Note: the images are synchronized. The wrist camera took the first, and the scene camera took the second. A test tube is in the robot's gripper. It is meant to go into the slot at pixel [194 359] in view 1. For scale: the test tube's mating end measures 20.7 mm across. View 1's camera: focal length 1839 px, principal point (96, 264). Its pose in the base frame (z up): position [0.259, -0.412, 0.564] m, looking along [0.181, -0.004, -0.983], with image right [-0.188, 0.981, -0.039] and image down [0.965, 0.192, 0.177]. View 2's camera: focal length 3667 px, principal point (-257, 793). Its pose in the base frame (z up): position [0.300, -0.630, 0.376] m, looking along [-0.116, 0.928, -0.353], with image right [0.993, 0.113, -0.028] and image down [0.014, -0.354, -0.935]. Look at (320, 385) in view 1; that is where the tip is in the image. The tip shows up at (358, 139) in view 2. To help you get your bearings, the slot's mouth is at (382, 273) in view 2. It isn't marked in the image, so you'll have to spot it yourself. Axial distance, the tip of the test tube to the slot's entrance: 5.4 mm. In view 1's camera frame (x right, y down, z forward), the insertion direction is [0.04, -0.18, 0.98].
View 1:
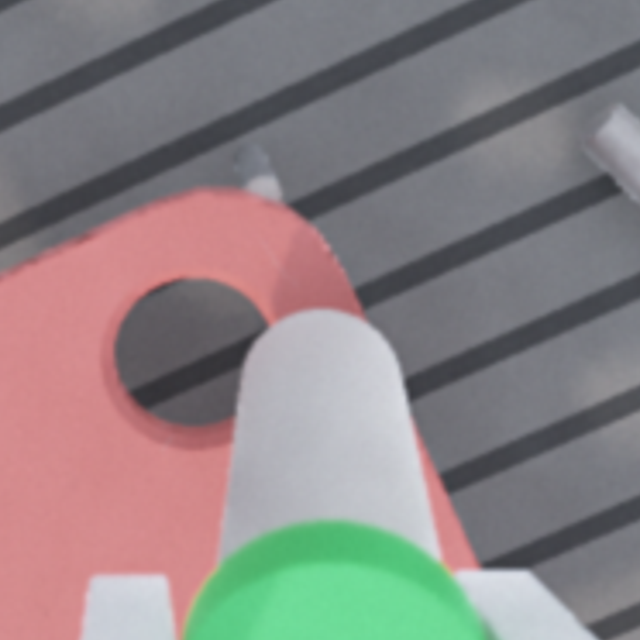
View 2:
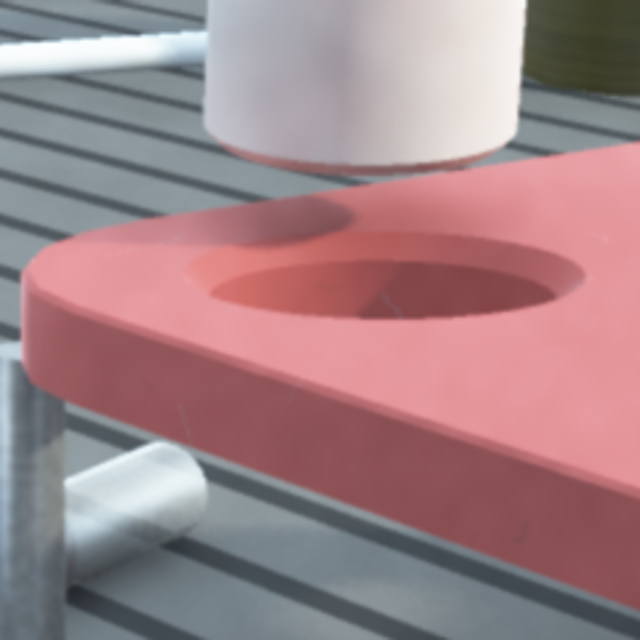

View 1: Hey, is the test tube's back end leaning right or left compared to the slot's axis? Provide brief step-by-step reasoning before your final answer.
Tip at (320, 385)
50 mm back along its center line: (325, 502)
If it were straight, that would be at (360, 501)
The difference has a component of 34.2 px left
At about 9.65 px/mm, that's 34.2 / 9.65 = 3.5 mm
Its back end leans asin(3.5 / 50) = 4° that way, so its tip points right
So: left
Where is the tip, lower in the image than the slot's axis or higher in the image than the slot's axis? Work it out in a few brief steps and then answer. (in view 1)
Tip at (320, 385), slot at (194, 359)
Gap along the axis ≈ 5.4 mm
Pushed straight in, it lands at (317, 375)
Its miss has a component of 15.5 px down in the image
Scale that way ≈ 7.29 px/mm
Offset = 15.5 / 7.29 = 2.1 mm
So: lower
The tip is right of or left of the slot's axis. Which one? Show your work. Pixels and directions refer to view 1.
Tip at (320, 385), slot at (194, 359)
Gap along the axis ≈ 5.4 mm
Pushed straight in, it lands at (317, 375)
Its miss has a component of 123.5 px right
Scale that way ≈ 7.5 px/mm
Offset = 123.5 / 7.5 = 16.5 mm
So: right
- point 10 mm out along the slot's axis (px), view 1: (195, 377)
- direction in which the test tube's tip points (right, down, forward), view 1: [0.11, -0.18, 0.98]
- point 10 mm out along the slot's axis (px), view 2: (388, 115)
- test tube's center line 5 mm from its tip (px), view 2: (361, 65)
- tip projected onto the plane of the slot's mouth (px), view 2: (355, 219)
